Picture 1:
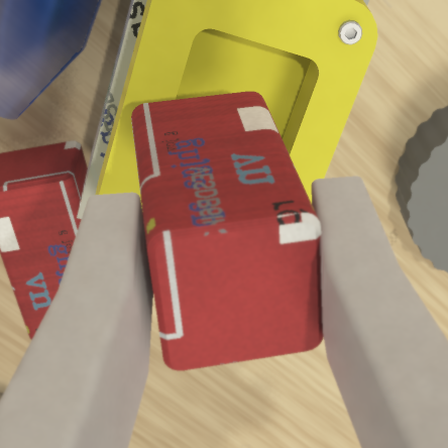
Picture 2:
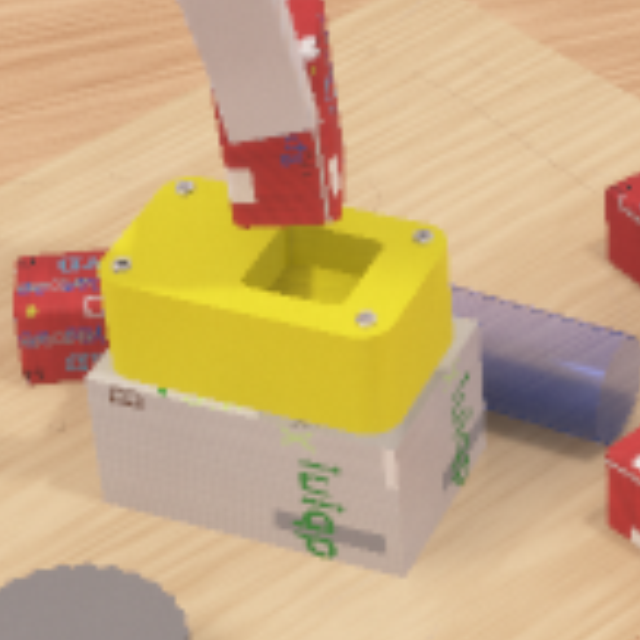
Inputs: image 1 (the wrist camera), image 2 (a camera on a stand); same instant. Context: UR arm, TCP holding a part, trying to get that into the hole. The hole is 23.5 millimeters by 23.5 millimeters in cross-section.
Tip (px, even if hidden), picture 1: (202, 155)
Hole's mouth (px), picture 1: (241, 103)
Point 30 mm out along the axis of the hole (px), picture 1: (251, 173)
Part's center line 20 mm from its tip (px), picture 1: (217, 211)
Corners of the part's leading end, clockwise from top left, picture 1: (135, 107), (258, 93), (265, 200), (150, 215)
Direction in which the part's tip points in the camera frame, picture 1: [-0.19, -0.50, 0.84]
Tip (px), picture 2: (290, 192)
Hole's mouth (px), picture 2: (312, 263)
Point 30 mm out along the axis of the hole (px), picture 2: (301, 143)
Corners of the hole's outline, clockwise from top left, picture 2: (285, 220), (387, 242), (341, 308), (236, 285)
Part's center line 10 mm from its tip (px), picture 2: (284, 155)
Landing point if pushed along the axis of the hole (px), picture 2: (295, 241)
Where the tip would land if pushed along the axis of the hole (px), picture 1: (201, 128)

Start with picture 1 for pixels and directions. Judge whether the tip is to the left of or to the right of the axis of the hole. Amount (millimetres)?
8 mm left

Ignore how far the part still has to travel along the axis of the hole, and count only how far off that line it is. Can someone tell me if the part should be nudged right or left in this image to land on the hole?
It should be nudged right.

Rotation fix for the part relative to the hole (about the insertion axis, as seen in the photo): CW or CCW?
CW

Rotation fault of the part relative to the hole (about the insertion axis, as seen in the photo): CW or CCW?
CCW

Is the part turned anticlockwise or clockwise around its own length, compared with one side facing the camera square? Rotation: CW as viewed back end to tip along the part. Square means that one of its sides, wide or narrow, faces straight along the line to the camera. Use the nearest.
Clockwise

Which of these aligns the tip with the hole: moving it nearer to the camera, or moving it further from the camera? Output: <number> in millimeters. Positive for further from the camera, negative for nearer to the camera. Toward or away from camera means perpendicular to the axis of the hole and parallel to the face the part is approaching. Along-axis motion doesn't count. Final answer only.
-4

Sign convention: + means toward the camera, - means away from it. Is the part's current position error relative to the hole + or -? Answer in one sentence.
The error is -.

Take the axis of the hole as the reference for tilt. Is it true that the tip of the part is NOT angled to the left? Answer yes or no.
no

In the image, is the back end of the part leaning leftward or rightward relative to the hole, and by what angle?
Rightward, 6°

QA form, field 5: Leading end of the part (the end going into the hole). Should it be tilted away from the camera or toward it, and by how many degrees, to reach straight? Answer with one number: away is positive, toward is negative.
2°

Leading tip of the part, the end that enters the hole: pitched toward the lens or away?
Toward the lens

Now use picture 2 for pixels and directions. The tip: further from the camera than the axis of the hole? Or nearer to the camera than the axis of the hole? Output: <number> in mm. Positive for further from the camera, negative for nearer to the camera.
8
